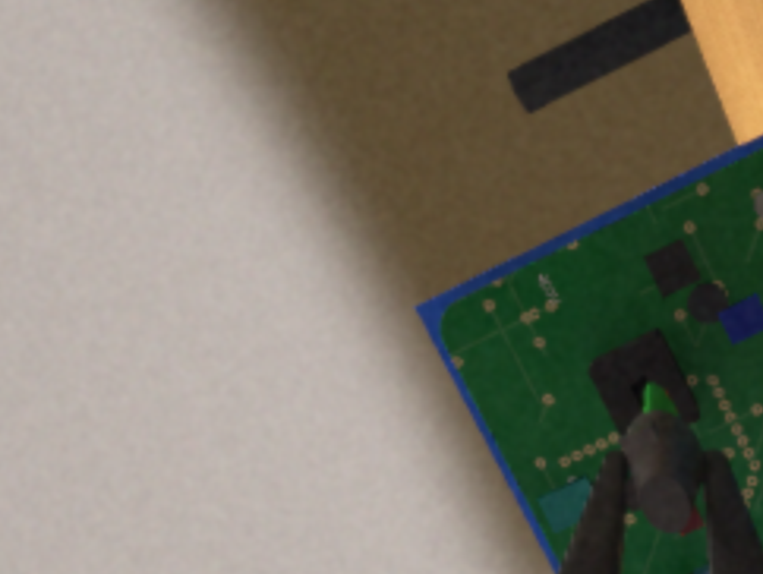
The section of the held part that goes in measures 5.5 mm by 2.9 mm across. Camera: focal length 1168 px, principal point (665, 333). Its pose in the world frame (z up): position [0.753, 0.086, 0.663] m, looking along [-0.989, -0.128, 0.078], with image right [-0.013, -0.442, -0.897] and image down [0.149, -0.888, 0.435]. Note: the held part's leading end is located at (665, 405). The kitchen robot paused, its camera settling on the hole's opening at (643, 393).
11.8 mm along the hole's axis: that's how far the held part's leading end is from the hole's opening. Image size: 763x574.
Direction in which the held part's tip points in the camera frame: [0.00, -0.14, 0.99]
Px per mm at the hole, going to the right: 6.1
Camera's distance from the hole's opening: 19.2 cm
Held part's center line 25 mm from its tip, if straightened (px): (662, 445)
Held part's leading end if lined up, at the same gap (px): (641, 409)
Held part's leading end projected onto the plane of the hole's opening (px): (666, 390)

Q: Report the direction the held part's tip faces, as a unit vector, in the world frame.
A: [-1.00, 0.00, 0.02]

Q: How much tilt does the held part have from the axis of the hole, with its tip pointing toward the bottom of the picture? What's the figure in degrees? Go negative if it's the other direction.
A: 0

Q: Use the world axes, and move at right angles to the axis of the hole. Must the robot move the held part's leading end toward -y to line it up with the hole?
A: No

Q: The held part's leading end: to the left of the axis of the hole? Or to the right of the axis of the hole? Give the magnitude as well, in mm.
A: 3.7 mm right

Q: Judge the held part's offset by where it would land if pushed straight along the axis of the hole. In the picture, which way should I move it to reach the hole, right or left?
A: left

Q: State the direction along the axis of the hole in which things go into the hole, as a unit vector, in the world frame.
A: [-1.00, 0.00, 0.00]
